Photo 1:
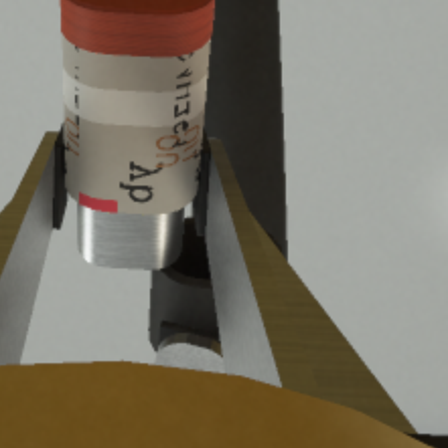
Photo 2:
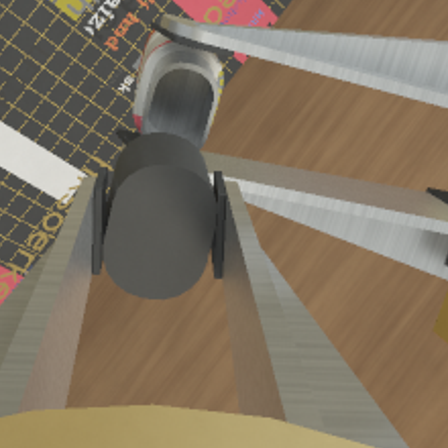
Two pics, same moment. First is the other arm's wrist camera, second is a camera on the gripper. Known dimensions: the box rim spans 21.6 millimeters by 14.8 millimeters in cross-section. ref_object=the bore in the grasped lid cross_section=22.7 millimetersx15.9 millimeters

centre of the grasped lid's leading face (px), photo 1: (218, 251)
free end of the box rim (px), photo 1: (129, 241)
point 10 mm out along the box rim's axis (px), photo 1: (128, 275)
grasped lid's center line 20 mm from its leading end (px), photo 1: (211, 319)
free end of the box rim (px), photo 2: (179, 111)
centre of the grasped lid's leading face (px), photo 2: (156, 192)
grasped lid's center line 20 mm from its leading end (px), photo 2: (159, 225)
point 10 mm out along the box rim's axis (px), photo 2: (180, 122)
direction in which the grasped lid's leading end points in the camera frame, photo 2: [-0.04, -0.17, 0.98]
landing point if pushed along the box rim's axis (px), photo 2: (156, 190)
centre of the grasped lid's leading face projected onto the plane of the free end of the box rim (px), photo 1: (218, 246)
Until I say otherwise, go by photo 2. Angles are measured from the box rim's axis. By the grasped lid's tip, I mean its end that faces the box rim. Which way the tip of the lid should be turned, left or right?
It should be turned to the right.
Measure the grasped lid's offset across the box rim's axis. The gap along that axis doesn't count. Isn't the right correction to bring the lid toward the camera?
Yes
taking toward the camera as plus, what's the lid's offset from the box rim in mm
-17.5 mm
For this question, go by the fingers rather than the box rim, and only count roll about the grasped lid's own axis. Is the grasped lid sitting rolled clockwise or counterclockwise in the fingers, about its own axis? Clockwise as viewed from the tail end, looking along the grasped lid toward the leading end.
clockwise
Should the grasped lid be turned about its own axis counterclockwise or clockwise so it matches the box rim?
clockwise
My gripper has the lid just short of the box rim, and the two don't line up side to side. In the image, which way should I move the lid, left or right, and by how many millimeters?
Right, 5.4 mm
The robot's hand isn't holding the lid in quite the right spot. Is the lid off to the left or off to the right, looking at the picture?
It's off to the left.
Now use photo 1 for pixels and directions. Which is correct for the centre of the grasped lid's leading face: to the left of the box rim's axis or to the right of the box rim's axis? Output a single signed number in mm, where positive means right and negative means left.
18.3
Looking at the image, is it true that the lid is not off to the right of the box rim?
No
